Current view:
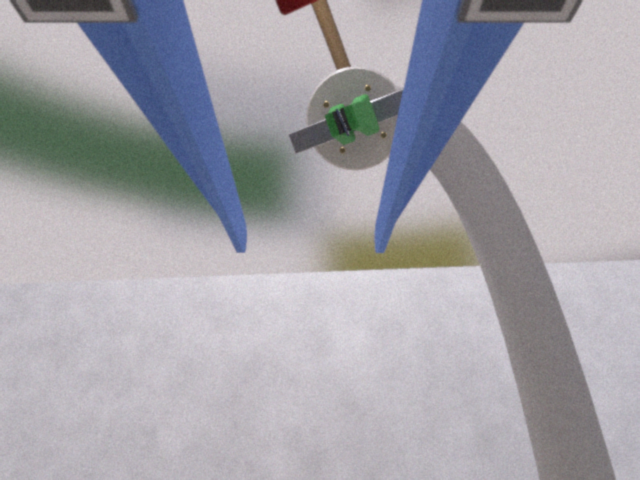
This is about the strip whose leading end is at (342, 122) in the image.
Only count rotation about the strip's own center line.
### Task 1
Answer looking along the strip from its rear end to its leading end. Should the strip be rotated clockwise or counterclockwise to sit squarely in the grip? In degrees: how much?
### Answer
4 degrees counterclockwise
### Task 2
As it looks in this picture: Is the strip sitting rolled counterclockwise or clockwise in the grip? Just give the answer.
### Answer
Counterclockwise
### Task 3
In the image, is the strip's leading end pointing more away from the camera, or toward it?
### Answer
Toward
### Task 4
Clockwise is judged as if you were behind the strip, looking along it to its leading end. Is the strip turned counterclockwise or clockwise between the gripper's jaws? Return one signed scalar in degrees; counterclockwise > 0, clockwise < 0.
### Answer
-4
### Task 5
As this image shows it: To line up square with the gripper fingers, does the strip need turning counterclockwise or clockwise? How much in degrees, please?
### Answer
4 degrees clockwise
